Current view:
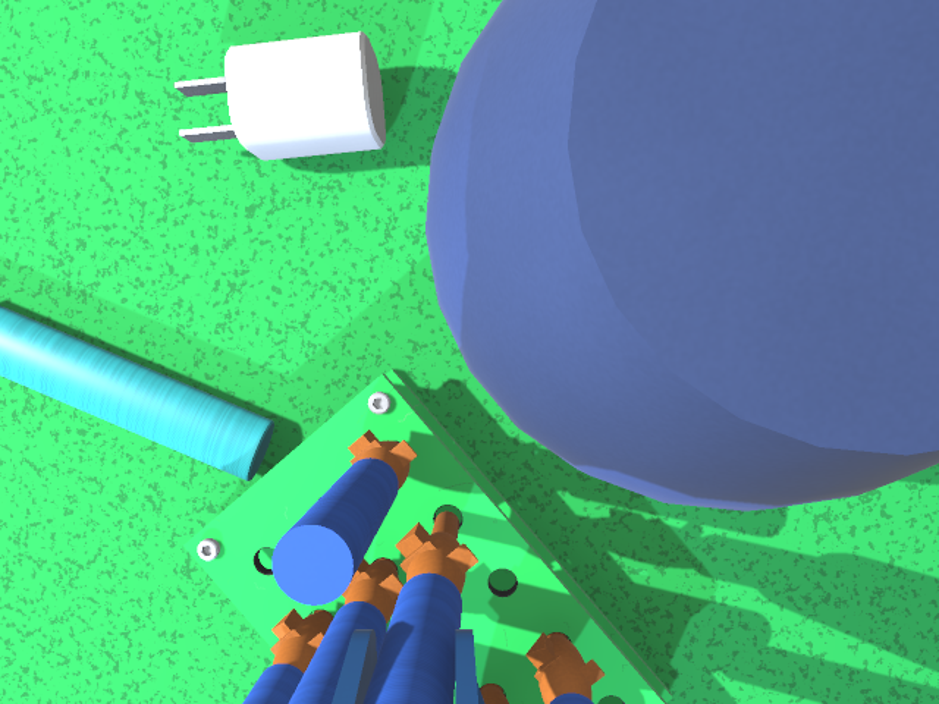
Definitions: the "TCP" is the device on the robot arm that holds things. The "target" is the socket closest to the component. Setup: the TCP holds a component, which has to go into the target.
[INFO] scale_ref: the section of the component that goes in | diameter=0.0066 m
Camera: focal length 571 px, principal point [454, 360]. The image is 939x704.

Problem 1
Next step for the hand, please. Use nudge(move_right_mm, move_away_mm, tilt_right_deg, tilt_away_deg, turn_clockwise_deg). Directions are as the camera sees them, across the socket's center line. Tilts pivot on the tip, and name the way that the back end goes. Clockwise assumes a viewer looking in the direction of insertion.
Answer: nudge(0.0, -0.1, 0, 0, 0)
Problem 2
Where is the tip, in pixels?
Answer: [447, 522]
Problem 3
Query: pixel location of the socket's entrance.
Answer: [448, 519]
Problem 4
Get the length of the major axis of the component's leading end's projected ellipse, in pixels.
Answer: 25 px
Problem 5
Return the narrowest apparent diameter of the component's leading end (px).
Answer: 24 px
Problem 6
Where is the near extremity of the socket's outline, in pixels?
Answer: [450, 505]
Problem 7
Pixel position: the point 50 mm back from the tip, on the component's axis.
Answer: [426, 621]
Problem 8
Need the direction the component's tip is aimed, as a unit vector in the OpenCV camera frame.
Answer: [0.06, -0.07, 1.00]
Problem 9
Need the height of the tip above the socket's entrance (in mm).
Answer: 2.8 mm
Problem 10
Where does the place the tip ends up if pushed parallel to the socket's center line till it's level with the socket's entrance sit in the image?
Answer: [448, 519]
